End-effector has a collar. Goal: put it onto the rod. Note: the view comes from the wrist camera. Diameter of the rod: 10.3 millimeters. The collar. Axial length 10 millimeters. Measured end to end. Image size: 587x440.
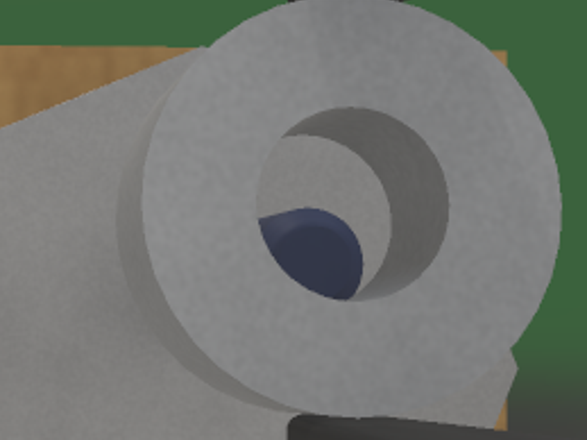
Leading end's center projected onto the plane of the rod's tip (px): (293, 224)
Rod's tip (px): (315, 263)
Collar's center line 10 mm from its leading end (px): (351, 204)
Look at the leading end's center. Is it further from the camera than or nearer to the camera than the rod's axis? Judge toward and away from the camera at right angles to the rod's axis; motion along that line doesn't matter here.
Nearer
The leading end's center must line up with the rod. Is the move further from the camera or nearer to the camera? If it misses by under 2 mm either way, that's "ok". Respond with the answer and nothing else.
ok
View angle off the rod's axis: 21.4 deg
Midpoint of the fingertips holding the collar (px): (326, 214)
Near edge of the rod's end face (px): (279, 269)
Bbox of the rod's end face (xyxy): [279, 226, 351, 300]
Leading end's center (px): (304, 222)
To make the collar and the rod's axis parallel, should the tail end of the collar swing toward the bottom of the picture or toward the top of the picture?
Down
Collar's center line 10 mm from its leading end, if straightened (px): (352, 211)
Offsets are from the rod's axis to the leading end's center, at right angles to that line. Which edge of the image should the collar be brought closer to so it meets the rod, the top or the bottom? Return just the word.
bottom
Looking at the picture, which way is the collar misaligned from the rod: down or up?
Up
